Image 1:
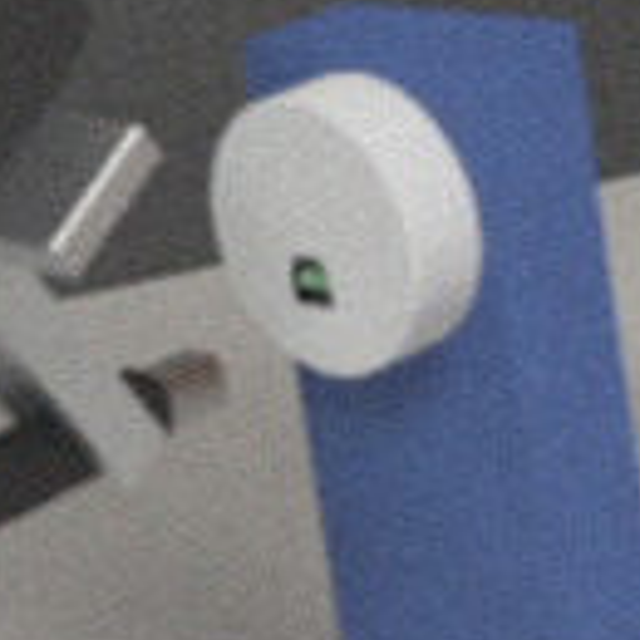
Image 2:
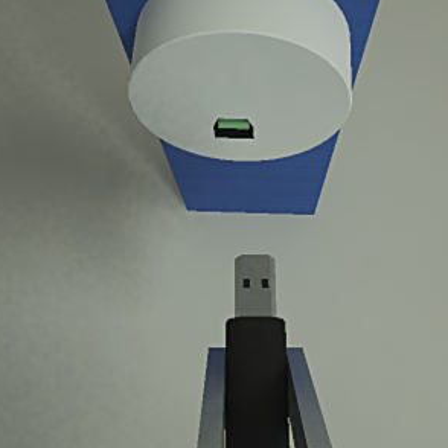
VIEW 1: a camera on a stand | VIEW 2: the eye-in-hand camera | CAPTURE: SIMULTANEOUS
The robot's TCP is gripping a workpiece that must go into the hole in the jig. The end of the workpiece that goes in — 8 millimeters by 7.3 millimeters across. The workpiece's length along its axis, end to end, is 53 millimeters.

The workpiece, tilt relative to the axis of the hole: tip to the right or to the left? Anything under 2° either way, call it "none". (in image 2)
Left

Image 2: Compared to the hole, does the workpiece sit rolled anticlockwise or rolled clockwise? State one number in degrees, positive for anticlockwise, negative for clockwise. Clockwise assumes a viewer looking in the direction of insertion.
-3

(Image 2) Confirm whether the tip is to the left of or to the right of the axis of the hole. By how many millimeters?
5.6 mm right

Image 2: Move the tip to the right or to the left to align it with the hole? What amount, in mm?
5.6 mm left

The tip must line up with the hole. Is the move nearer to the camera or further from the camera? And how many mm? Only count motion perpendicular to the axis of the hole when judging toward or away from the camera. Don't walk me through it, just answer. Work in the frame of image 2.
3.9 mm nearer
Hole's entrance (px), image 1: [311, 281]
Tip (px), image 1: [206, 374]
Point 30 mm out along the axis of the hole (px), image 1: [160, 349]
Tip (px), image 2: [254, 259]
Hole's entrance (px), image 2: [233, 128]
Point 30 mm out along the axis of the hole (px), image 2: [225, 268]
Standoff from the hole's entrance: 26.9 mm
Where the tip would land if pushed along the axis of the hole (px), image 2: [259, 139]
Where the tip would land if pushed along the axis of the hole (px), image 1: [340, 312]
